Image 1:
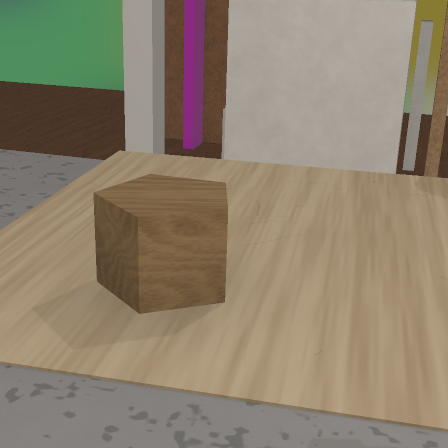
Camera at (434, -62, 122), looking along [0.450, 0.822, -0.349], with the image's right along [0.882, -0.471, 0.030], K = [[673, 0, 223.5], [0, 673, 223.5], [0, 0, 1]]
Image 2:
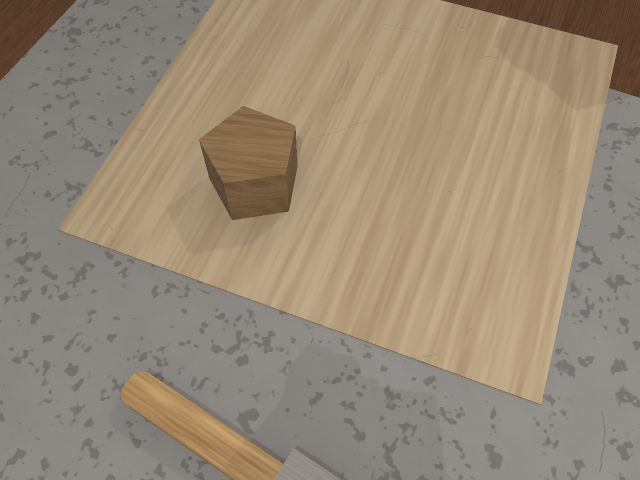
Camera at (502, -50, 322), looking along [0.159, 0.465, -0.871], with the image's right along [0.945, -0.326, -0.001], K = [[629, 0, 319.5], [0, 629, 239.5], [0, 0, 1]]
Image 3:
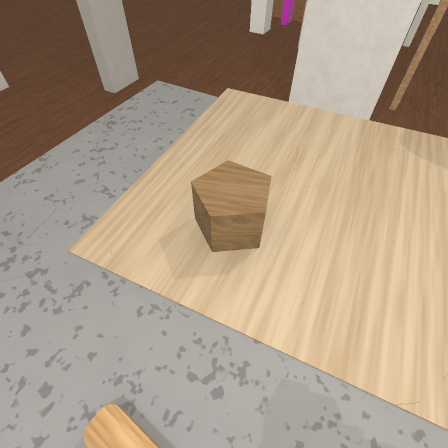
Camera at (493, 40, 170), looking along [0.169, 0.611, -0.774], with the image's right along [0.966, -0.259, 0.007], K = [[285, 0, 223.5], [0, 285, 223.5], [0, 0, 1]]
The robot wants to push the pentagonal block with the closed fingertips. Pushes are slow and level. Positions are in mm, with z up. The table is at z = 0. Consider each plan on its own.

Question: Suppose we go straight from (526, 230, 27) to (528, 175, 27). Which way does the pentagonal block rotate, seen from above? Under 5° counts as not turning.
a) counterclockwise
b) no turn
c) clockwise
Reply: a

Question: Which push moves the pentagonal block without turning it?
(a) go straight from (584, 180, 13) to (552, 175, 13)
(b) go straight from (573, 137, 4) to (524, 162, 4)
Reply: (a)
